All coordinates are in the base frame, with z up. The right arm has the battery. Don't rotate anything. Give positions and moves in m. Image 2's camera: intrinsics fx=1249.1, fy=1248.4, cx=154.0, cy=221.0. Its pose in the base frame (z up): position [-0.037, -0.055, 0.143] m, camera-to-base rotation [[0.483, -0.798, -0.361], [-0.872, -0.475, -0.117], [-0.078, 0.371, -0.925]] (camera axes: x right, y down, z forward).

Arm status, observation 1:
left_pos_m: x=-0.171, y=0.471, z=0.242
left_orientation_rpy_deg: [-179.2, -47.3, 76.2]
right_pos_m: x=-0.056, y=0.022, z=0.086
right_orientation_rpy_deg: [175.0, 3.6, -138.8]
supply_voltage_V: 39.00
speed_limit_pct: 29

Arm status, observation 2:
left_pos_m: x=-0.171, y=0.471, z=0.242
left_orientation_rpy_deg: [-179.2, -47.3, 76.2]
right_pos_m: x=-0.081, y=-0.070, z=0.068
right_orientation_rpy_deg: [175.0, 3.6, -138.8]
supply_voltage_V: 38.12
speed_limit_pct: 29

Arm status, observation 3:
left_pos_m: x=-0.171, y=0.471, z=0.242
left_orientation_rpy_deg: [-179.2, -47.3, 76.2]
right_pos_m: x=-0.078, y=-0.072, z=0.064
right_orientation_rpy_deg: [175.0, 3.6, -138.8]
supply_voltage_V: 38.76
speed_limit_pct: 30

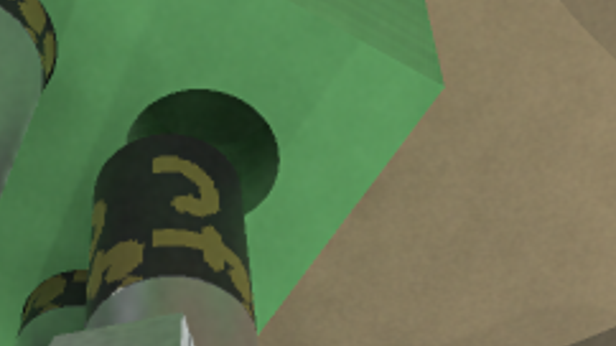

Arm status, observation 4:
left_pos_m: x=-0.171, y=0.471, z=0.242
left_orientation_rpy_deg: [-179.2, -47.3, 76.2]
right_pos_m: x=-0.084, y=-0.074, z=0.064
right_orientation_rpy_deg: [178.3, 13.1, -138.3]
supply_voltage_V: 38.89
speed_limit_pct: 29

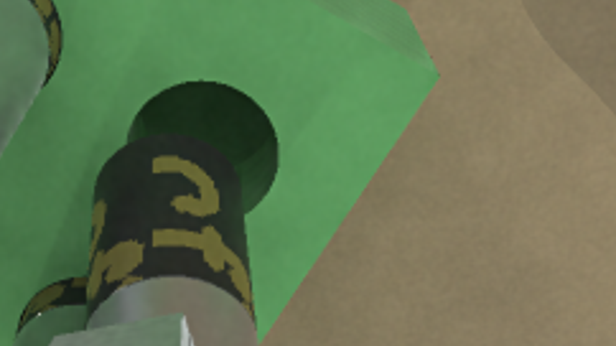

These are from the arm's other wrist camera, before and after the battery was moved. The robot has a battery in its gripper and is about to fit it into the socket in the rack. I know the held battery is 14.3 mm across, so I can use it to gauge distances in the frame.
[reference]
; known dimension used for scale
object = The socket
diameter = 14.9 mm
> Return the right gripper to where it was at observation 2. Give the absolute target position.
x=-0.081, y=-0.070, z=0.068

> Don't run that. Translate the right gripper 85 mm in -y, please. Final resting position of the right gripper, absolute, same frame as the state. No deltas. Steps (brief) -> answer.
Now at x=-0.084, y=-0.074, z=0.064
Move by x=0.000, y=-0.085, z=0.000
x: -0.084 + 0.000 = -0.084
y: -0.074 - 0.085 = -0.159
z: 0.064 + 0.000 = 0.064
So: x=-0.084, y=-0.159, z=0.064
